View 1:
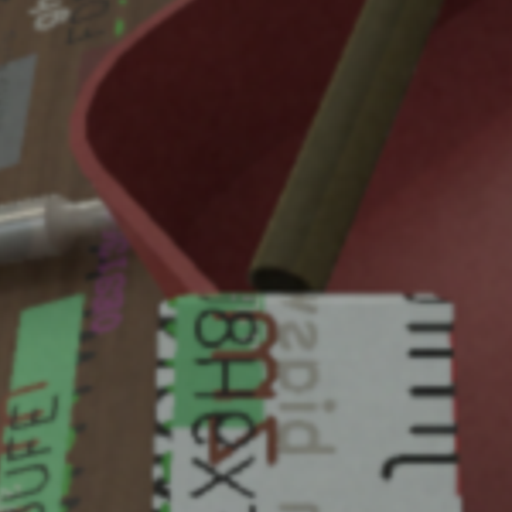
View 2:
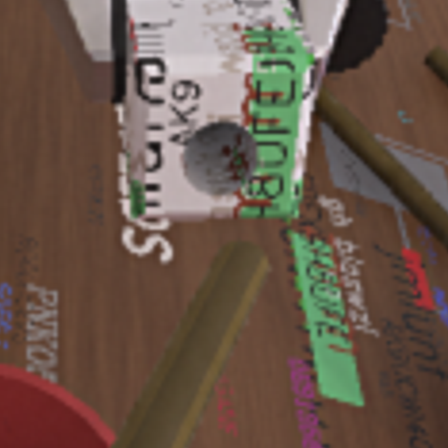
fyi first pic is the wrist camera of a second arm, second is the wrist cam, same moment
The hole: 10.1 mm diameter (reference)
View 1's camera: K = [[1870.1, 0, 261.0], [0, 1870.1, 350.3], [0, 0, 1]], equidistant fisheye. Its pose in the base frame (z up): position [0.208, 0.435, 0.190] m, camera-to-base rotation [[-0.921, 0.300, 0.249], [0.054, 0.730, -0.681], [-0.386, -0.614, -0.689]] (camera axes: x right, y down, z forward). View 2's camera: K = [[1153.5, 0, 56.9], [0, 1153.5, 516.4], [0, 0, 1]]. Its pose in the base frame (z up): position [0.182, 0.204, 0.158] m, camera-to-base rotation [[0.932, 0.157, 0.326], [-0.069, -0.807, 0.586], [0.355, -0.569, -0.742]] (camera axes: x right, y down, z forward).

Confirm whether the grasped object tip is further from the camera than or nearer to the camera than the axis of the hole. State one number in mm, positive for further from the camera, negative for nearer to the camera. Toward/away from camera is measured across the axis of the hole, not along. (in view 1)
9.2

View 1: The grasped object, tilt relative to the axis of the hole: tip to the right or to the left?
Left

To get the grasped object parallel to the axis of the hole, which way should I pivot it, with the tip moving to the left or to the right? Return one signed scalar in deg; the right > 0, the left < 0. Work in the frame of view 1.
20
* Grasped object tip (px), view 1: (284, 288)
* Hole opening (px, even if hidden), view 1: (307, 359)
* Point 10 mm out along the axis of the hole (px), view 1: (306, 257)
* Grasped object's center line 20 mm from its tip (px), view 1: (354, 120)
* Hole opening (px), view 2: (220, 159)
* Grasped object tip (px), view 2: (241, 266)
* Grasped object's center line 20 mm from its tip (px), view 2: (202, 344)
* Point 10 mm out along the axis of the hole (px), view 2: (229, 190)
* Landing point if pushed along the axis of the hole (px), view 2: (230, 224)
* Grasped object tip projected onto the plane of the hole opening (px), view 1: (284, 408)
